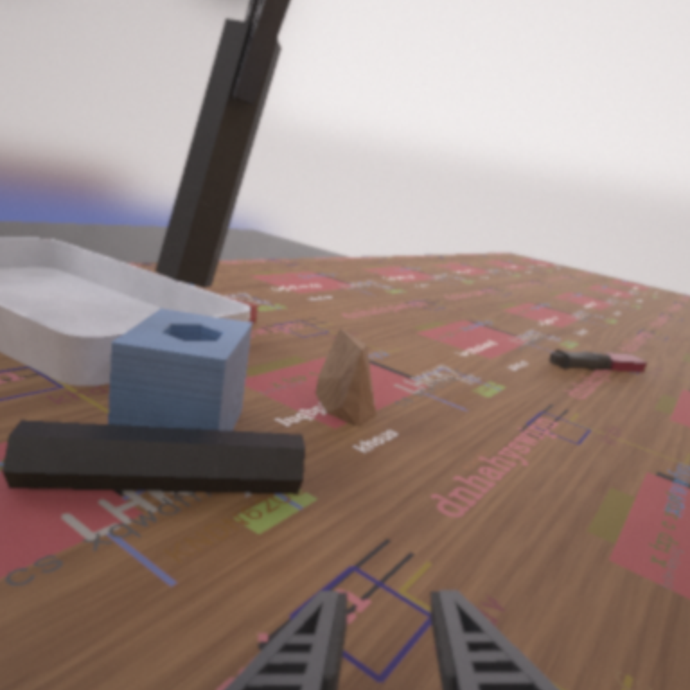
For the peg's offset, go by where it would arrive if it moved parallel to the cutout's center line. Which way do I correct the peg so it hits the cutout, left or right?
right

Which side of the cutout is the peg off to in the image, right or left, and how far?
Left, 5 mm

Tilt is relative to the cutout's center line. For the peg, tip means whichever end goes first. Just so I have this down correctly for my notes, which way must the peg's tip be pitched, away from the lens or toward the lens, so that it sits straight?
Away

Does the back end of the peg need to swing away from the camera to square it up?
No

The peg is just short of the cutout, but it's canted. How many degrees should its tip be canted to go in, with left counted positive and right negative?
-11°

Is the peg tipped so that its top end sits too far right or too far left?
right

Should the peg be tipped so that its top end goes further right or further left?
left
